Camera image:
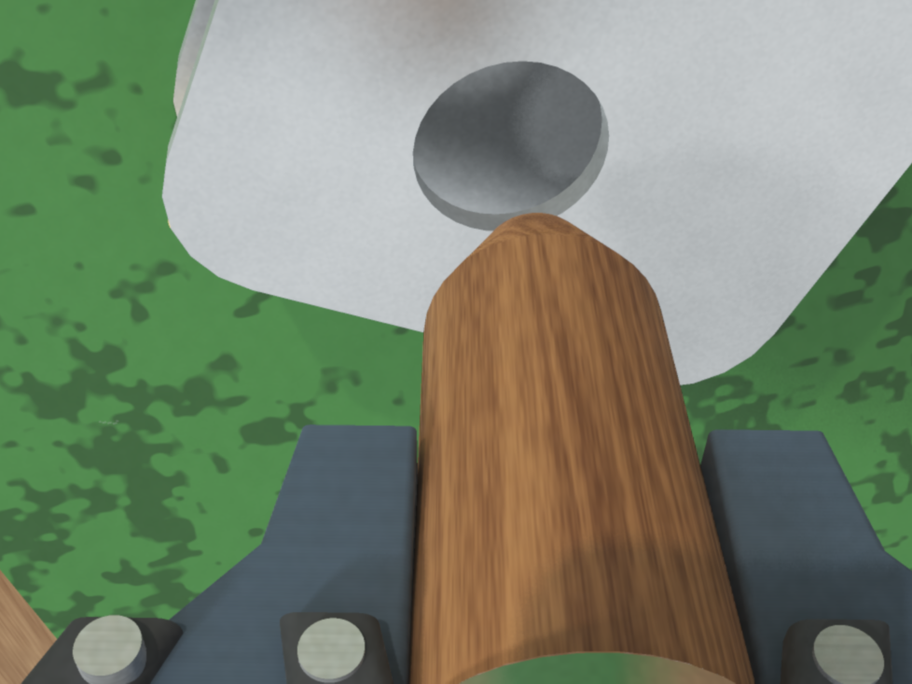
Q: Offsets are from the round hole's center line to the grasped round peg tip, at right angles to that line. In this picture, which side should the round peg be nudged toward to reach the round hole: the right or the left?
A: It should be nudged toward the right.

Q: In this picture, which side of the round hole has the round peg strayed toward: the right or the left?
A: It has strayed toward the left.

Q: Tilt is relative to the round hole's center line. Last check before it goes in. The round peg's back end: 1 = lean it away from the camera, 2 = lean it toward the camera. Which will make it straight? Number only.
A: 1

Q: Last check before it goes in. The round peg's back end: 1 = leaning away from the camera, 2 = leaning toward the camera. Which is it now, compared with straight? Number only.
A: 2

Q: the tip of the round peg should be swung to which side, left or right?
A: left

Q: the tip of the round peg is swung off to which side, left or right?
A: right

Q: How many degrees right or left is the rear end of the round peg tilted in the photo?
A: 6° left.

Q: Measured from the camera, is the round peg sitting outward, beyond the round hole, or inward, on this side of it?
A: Inward

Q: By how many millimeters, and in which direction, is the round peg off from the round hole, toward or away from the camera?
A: 2.5 mm toward the camera
